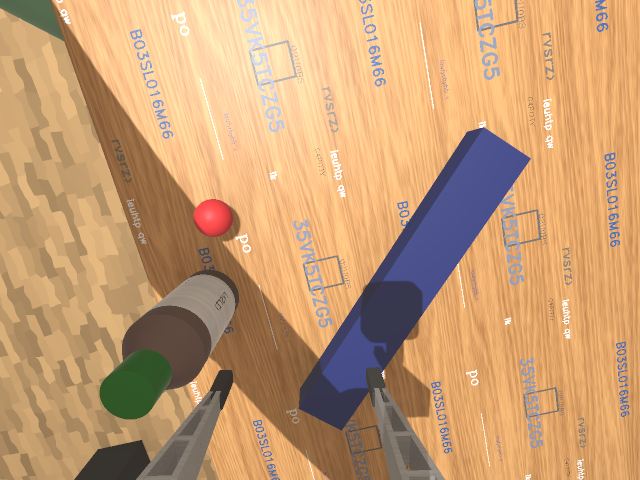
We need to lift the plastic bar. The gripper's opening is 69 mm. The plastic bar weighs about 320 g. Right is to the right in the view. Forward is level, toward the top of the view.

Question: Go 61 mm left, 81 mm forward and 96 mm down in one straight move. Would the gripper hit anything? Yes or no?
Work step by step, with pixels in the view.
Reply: Path of the gripper's tip: [299, 375] to [223, 202]
Height above the table: 134 mm to 38 mm
Nothing is in the way.
Answer: No
